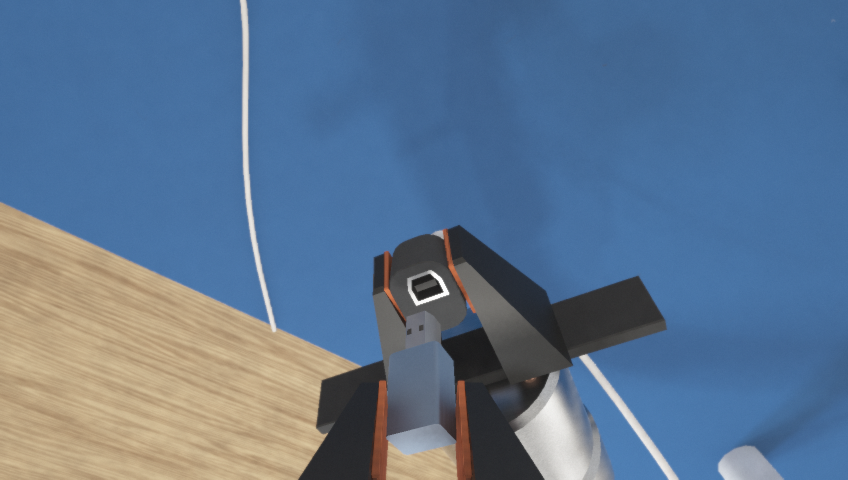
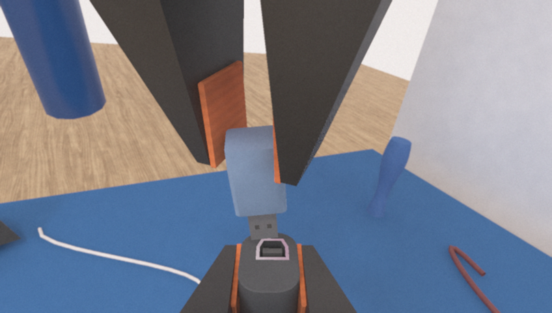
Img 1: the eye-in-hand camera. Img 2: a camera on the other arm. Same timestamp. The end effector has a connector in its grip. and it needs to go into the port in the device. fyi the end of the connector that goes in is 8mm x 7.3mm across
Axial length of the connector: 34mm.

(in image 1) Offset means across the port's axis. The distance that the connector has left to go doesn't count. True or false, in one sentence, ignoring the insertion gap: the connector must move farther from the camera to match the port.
False, it must not move farther from the camera.
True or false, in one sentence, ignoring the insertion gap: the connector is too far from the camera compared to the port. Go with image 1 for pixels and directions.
True, it is too far from the camera.
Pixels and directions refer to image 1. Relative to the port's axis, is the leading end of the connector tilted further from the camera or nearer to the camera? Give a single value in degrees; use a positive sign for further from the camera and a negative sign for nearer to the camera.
-12
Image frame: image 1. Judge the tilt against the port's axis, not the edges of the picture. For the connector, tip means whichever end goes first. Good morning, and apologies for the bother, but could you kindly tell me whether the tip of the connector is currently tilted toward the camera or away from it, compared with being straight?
Toward
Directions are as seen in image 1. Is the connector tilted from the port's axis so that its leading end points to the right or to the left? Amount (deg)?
0°
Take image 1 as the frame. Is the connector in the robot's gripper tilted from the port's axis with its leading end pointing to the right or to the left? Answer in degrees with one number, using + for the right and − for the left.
0
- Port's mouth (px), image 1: [425, 287]
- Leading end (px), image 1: [421, 320]
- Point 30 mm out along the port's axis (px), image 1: [425, 359]
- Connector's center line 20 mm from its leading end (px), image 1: [421, 384]
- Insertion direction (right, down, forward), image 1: [0.01, -0.49, 0.87]
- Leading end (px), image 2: [264, 229]
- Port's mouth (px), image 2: [272, 248]
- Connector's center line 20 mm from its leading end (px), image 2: [258, 181]
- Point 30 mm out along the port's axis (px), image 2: [273, 169]
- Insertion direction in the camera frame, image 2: [-0.02, 0.89, 0.45]
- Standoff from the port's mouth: 10.5 mm
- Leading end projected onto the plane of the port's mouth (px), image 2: [264, 255]
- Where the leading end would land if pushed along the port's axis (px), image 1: [422, 298]
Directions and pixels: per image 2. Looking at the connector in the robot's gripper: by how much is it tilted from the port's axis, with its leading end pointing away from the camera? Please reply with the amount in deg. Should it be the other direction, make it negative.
+11
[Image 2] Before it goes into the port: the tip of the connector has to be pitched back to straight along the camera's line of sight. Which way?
Toward the lens
